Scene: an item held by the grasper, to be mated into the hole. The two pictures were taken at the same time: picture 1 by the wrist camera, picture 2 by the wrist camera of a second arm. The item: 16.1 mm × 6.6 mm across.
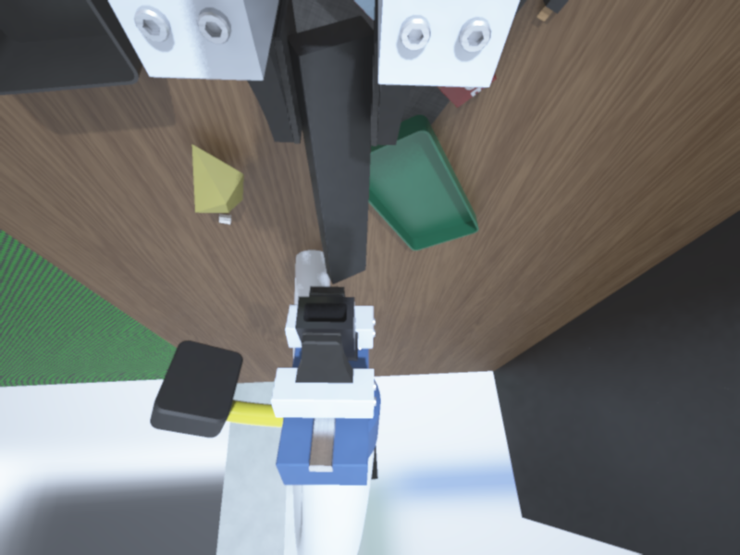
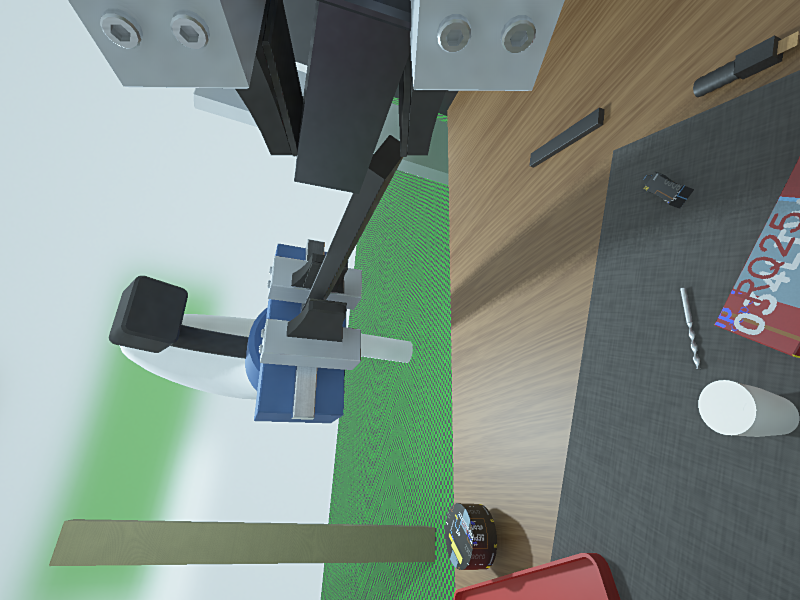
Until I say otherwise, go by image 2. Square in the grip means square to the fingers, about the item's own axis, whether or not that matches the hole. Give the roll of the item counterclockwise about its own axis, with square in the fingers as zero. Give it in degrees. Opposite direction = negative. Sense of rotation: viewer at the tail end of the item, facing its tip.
28
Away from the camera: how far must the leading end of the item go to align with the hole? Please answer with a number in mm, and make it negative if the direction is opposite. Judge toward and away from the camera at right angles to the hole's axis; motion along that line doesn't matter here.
-11.8
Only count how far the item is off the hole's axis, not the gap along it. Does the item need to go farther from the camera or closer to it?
Closer to the camera, by 11.8 mm.
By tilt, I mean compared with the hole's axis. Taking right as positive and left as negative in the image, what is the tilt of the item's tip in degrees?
3°
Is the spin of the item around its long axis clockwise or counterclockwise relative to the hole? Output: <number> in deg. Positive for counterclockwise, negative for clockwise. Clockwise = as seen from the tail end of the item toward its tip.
28
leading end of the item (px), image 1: (346, 271)
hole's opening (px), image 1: (325, 312)
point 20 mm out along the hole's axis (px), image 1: (321, 291)
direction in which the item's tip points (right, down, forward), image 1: [-0.03, 0.43, 0.90]
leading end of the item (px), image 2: (387, 156)
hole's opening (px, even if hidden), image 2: (329, 148)
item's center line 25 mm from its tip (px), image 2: (361, 209)
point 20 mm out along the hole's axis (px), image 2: (317, 200)
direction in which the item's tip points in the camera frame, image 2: [0.37, -0.41, -0.84]
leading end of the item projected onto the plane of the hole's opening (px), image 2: (394, 138)
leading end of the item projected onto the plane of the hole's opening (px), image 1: (346, 278)
